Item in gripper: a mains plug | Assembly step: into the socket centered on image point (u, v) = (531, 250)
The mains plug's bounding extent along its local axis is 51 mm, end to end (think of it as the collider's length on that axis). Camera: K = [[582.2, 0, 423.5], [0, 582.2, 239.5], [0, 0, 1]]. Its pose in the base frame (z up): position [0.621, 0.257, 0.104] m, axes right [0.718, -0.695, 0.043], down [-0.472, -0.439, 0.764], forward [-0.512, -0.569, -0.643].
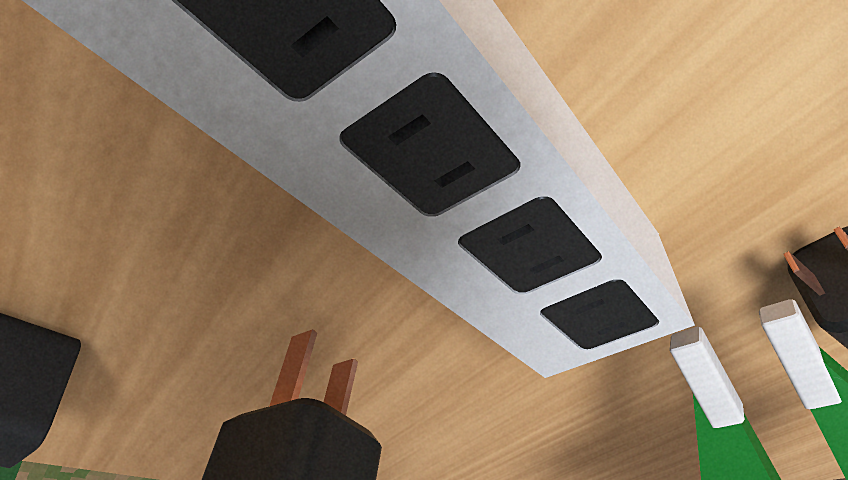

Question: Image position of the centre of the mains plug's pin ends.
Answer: (325, 348)
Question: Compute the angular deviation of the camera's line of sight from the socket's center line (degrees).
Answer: 52
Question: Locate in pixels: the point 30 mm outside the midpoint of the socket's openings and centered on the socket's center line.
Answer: (560, 387)
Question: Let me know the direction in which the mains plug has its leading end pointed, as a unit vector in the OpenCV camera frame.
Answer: [0.13, -0.74, 0.66]
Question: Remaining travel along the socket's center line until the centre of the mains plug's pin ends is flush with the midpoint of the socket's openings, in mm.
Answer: 9.8 mm
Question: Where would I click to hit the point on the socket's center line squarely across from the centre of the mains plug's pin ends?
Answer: (539, 289)
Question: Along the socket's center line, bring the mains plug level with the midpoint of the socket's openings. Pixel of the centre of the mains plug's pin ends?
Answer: (328, 309)
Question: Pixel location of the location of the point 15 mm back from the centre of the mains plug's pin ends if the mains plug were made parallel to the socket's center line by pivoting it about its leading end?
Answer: (321, 414)
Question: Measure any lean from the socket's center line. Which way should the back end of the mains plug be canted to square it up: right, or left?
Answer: It should be canted right.
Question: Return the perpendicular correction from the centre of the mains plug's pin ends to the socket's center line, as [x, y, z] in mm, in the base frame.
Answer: [44.4, -16.6, 0.0]
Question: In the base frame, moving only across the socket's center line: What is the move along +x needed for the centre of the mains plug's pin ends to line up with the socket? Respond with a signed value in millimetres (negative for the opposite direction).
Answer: 44.4
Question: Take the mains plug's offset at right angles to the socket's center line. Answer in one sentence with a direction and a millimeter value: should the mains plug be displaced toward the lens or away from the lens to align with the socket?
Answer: It should be displaced 17.5 mm toward the lens.
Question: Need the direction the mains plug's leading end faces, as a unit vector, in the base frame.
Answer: [0.11, -0.14, -0.99]
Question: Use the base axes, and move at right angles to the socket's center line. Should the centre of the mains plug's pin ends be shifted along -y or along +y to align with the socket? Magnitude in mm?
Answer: 16.6 mm -y
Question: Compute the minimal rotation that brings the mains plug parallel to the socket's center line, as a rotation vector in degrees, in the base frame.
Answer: [8, 6, 0]
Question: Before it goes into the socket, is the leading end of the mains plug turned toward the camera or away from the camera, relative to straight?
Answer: away
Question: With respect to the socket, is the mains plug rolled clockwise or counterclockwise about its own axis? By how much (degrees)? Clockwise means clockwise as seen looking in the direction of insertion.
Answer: 0 deg
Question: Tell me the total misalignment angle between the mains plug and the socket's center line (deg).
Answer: 10
